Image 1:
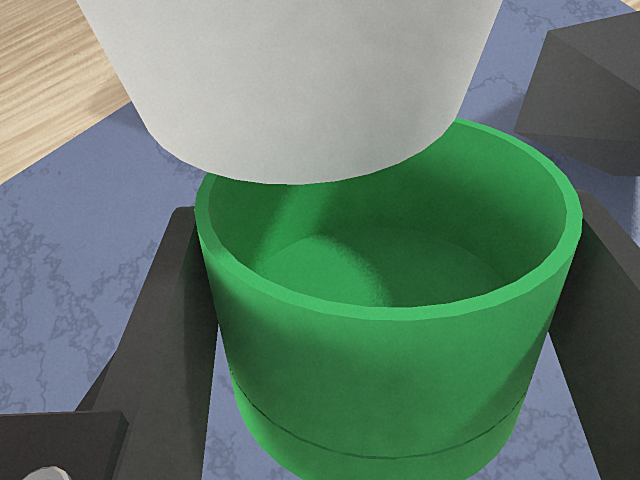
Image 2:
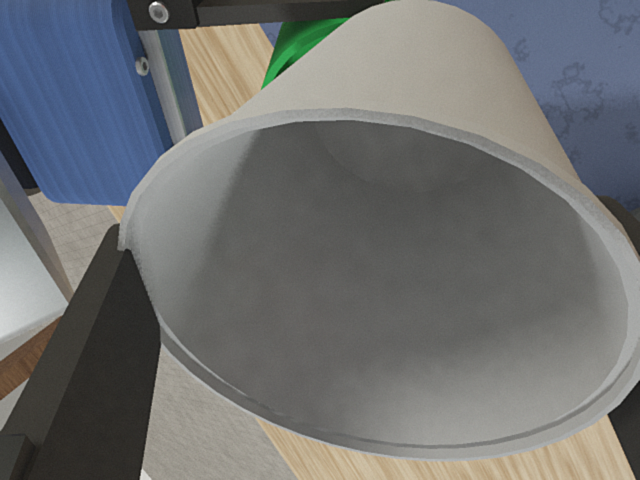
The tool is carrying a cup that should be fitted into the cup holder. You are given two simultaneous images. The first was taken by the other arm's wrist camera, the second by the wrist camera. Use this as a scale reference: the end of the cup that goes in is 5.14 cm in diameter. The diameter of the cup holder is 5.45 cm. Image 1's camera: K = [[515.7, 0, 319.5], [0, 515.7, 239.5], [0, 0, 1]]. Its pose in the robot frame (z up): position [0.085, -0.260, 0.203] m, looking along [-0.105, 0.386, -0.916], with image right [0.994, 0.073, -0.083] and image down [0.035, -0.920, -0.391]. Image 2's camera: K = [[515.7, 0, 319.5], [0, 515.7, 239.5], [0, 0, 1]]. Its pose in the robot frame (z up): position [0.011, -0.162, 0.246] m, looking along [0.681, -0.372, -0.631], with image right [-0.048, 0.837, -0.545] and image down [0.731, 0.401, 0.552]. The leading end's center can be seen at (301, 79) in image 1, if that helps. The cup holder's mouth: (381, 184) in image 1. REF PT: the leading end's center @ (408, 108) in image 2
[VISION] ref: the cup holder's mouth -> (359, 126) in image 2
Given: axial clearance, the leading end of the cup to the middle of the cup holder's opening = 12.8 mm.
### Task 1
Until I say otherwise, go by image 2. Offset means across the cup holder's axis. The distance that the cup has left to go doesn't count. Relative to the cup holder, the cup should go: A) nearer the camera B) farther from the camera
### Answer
B

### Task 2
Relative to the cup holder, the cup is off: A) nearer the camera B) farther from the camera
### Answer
A

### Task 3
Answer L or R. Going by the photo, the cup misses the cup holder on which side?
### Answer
R
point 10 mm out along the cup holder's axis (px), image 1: (383, 126)
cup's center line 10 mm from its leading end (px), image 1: (297, 18)
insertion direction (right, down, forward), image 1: [0.04, 0.79, 0.61]
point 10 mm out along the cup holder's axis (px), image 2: (359, 146)
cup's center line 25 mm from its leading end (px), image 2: (396, 167)
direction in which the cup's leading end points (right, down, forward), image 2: [0.23, -0.67, 0.70]
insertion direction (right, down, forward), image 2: [0.06, -0.68, 0.73]
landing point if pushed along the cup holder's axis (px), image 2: (405, 84)
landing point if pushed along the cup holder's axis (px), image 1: (305, 150)
